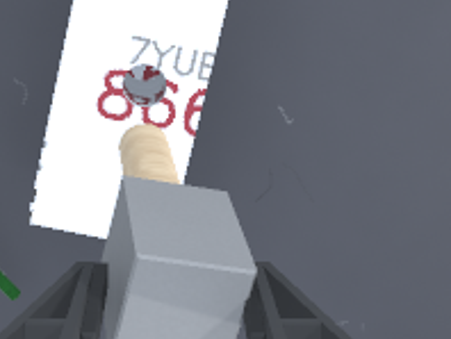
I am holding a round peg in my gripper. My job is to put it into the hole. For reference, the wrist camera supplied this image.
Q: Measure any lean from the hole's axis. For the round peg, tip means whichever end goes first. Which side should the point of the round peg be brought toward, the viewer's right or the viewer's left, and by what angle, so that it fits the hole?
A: The viewer's right, 5.5°
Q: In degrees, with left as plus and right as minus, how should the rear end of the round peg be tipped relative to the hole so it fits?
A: +5.5°
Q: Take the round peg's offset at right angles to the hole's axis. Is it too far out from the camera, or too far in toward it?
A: Too far out from the camera, 6.1 mm.
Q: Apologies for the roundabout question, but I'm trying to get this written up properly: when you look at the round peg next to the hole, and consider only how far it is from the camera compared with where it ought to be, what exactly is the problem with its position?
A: It's too far from the camera
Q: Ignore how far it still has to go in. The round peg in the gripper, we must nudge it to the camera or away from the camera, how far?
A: To the camera, 6.1 mm.
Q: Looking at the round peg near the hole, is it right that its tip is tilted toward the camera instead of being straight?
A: Yes
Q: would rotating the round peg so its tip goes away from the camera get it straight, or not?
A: yes
